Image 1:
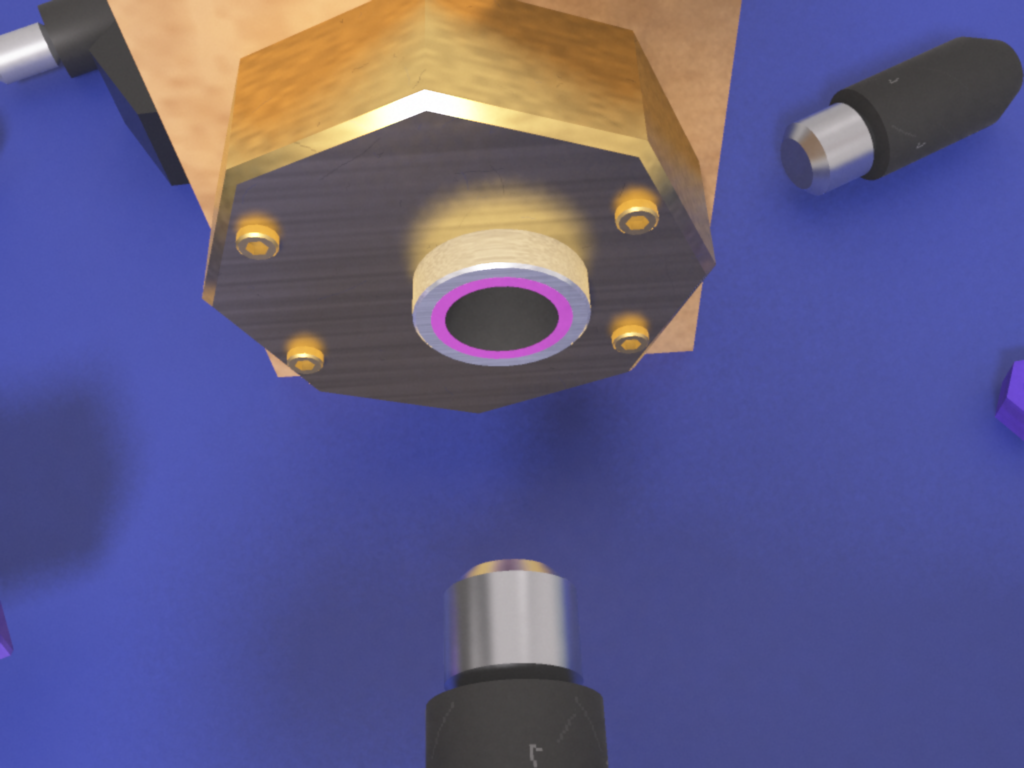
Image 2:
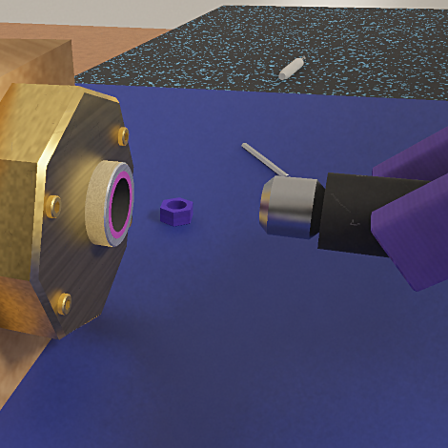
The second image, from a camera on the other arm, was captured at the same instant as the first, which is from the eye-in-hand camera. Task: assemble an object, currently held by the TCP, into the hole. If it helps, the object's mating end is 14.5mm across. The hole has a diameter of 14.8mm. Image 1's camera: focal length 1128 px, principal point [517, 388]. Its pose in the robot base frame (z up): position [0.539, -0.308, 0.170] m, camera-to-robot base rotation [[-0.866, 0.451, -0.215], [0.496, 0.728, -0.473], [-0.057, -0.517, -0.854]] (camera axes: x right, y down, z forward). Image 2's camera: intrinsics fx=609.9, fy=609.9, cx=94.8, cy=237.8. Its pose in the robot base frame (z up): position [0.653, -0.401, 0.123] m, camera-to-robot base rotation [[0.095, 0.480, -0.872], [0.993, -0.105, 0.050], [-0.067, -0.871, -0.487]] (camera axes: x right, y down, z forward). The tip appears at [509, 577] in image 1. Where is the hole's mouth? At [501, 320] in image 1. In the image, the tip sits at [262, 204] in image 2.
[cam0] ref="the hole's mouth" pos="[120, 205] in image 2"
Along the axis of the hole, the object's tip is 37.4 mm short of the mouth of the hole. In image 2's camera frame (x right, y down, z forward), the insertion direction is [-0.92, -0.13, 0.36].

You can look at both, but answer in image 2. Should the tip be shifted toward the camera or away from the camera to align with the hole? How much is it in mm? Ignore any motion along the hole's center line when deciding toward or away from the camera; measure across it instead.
Away, 2.2 mm
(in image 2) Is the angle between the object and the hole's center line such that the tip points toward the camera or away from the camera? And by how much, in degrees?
0°
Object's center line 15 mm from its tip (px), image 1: [515, 715]
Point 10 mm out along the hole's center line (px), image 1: [504, 385]
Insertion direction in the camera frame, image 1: [-0.04, -0.85, 0.52]
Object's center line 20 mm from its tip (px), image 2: [350, 213]
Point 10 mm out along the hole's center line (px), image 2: [156, 209]
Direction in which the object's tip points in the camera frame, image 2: [-0.92, -0.13, 0.36]
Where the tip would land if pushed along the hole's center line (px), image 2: [119, 189]
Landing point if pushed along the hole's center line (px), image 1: [499, 298]
